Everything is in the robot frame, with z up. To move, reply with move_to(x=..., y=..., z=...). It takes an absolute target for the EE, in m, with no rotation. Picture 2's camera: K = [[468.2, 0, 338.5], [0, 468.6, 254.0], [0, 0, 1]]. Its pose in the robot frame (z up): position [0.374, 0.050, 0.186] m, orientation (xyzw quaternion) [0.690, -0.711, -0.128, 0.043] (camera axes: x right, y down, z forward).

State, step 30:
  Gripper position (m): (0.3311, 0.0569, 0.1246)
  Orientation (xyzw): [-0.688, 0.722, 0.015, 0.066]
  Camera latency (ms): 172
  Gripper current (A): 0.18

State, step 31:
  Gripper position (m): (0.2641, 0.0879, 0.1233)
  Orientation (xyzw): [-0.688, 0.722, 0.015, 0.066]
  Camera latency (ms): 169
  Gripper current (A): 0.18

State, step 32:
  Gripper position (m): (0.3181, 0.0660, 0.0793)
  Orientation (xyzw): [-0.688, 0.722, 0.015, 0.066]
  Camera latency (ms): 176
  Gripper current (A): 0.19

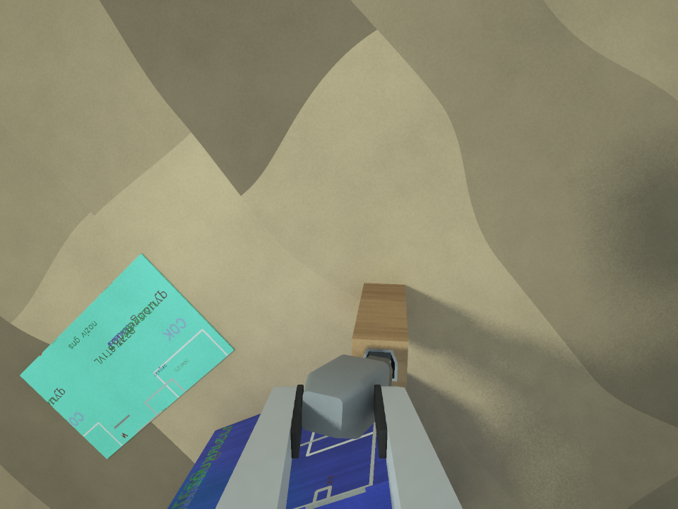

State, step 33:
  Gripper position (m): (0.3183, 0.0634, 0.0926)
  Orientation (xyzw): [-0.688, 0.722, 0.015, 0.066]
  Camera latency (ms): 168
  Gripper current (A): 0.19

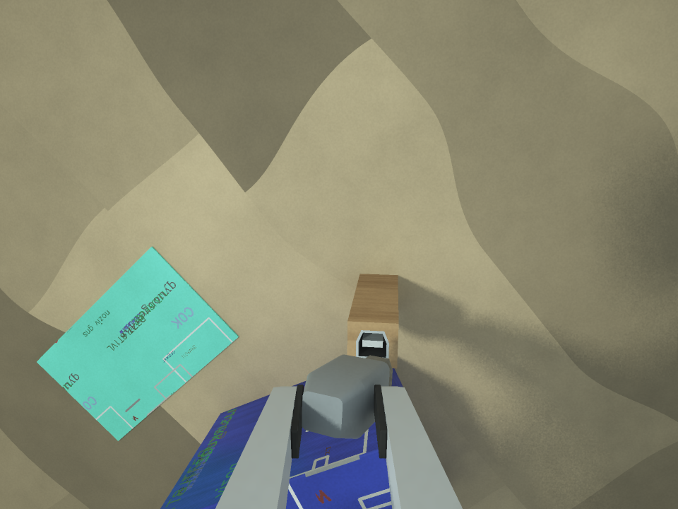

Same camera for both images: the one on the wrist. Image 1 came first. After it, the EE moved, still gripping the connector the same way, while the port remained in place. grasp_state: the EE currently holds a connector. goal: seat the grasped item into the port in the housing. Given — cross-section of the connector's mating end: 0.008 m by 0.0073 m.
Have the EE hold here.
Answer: move_to(x=0.3183, y=0.0634, z=0.0926)
